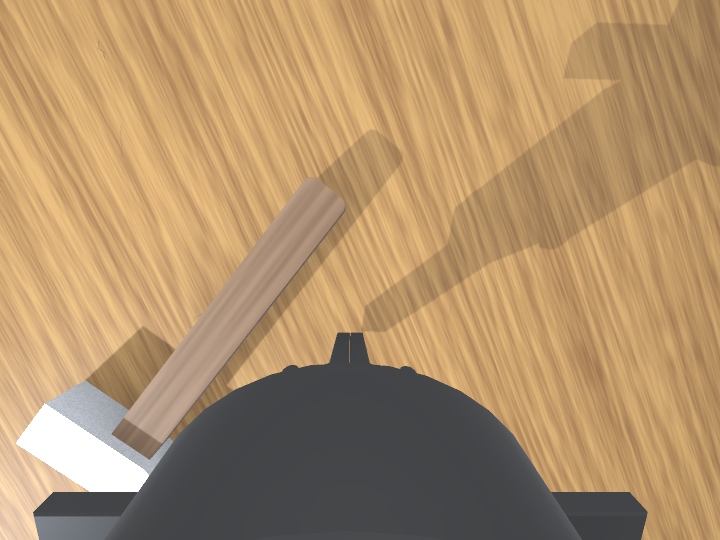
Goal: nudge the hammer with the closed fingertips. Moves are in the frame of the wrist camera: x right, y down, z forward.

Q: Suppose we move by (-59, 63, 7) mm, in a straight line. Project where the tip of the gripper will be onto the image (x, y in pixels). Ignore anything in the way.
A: (229, 470)

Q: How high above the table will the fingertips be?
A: 8 mm

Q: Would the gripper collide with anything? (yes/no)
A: no
